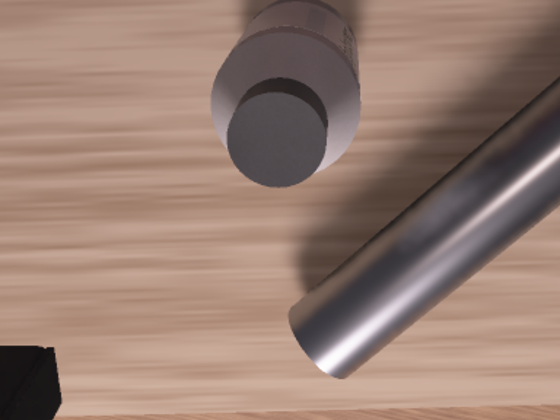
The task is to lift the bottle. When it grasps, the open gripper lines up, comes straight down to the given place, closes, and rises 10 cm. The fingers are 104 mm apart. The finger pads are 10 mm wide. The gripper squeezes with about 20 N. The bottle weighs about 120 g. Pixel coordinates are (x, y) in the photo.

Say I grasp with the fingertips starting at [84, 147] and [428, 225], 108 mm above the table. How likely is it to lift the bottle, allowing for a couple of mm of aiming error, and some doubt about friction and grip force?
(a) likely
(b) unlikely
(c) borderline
b
